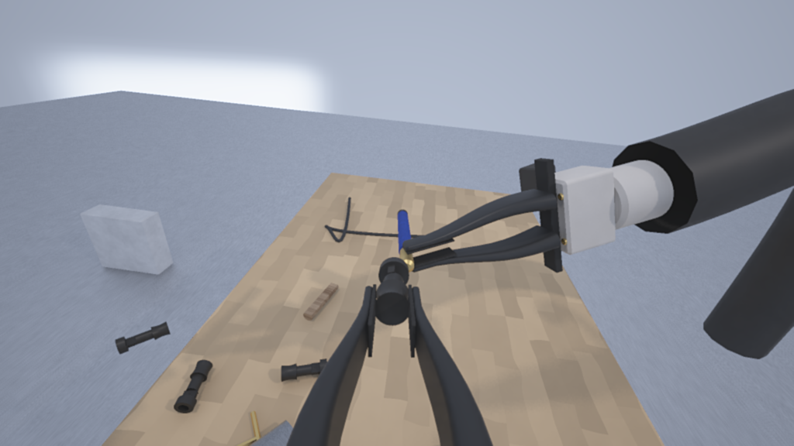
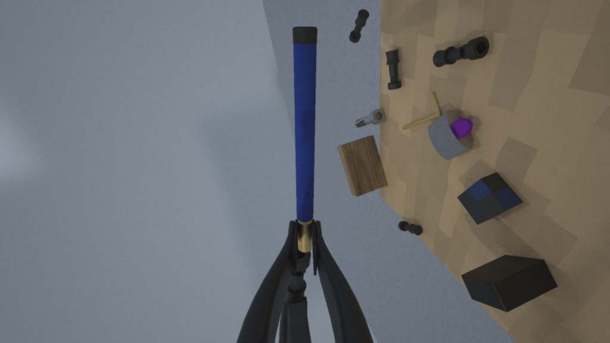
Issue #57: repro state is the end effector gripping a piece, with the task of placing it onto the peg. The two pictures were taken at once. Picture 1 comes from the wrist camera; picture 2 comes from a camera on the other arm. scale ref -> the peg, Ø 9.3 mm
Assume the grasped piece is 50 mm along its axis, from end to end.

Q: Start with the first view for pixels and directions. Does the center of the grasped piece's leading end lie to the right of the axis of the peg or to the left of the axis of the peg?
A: left
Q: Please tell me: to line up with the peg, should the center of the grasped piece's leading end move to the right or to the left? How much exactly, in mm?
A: 8 mm right
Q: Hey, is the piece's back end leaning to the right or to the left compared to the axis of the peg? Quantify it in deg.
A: 0.9° left
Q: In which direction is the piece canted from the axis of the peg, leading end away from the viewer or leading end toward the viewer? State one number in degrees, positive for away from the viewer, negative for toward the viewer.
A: 4.4
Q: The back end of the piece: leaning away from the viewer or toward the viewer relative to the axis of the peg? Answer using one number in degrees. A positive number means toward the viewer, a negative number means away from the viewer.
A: 4.4
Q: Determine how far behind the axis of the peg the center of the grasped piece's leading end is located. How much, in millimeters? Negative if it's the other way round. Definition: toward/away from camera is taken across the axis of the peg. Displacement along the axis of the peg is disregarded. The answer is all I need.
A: -3
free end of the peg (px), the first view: (407, 267)
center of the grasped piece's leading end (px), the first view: (394, 271)
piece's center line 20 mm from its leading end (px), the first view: (393, 283)
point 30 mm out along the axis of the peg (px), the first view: (409, 289)
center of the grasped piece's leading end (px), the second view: (298, 253)
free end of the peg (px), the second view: (304, 249)
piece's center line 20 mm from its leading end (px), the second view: (296, 272)
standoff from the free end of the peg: 12 mm
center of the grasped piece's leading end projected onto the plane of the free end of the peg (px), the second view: (298, 241)
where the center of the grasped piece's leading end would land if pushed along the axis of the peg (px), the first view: (394, 263)
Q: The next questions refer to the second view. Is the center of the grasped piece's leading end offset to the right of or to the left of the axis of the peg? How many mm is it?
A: 5 mm left
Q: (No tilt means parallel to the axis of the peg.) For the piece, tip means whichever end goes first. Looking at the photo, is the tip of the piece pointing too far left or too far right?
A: It's pointing too far right.
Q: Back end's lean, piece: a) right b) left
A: b
